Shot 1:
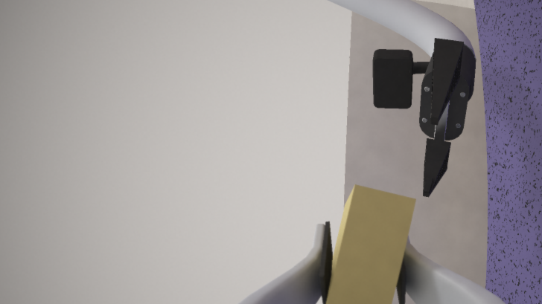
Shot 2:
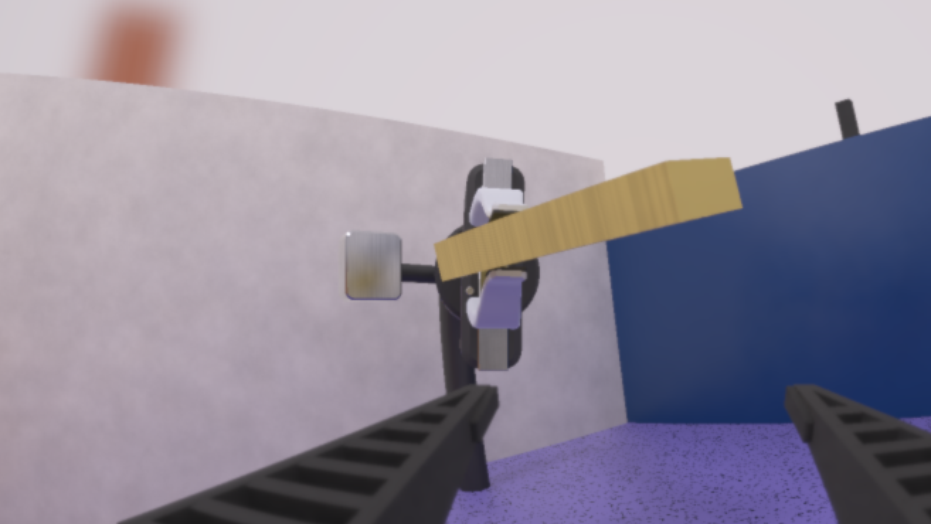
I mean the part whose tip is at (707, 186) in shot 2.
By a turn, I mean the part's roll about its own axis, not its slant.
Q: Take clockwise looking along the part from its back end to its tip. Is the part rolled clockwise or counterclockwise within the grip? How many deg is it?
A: 16° clockwise

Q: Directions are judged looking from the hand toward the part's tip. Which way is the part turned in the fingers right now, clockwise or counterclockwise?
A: Clockwise
